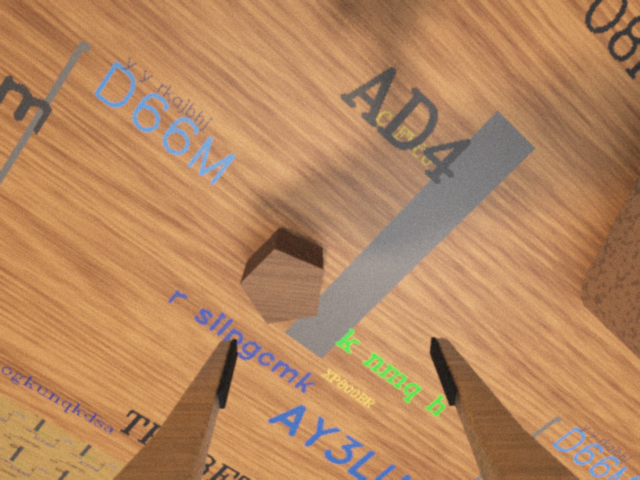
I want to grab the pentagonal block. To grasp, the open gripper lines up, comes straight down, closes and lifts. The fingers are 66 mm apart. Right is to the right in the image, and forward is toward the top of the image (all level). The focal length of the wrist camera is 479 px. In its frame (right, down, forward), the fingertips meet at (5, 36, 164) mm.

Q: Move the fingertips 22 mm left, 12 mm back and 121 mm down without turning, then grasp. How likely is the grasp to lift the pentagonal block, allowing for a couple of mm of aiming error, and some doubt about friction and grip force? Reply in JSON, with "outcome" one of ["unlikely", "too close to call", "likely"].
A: {"outcome": "unlikely"}

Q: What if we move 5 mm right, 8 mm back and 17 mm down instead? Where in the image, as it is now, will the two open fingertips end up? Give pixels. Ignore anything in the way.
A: (258, 337) and (431, 336)

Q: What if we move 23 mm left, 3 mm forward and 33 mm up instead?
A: (136, 409) and (376, 406)

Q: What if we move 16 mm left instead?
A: (191, 346) and (383, 344)

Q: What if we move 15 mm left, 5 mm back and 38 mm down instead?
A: (214, 303) and (372, 301)
